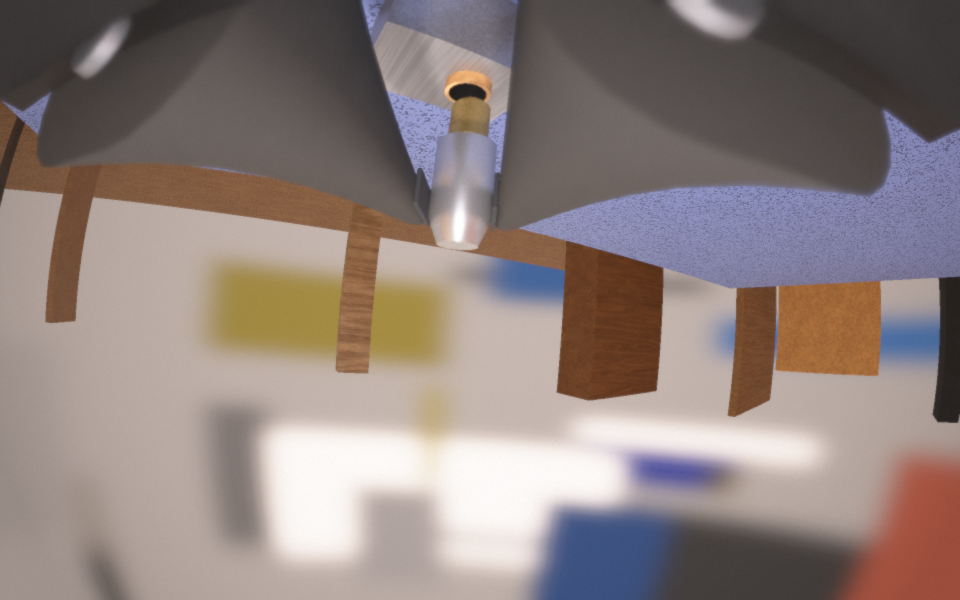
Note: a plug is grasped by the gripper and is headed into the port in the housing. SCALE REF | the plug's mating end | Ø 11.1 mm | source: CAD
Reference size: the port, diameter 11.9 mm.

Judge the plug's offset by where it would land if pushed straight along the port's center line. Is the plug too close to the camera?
Yes.
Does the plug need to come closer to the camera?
No.
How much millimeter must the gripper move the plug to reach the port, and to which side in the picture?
1.6 mm to the left
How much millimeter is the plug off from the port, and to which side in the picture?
1.6 mm to the right
